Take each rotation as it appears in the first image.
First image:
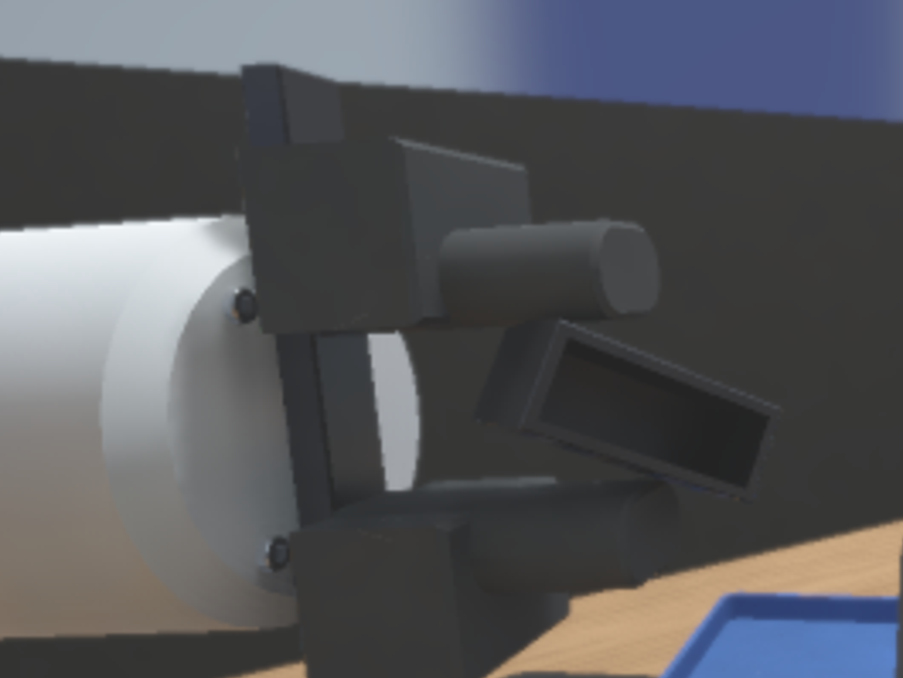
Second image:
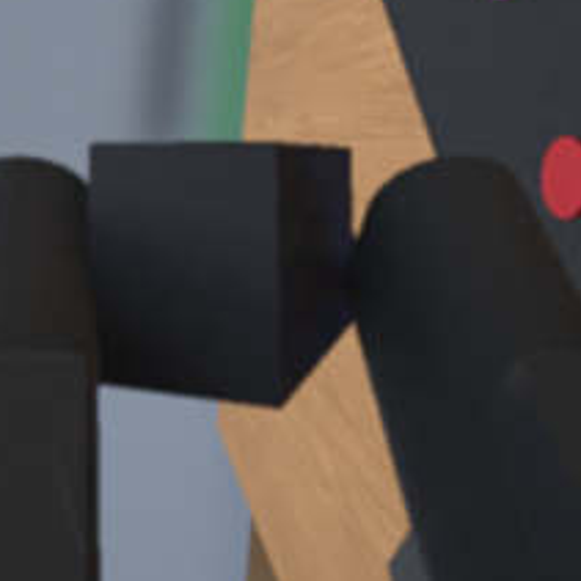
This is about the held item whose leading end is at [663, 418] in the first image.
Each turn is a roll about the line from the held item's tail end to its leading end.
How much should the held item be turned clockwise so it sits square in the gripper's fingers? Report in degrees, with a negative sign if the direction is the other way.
-26.1
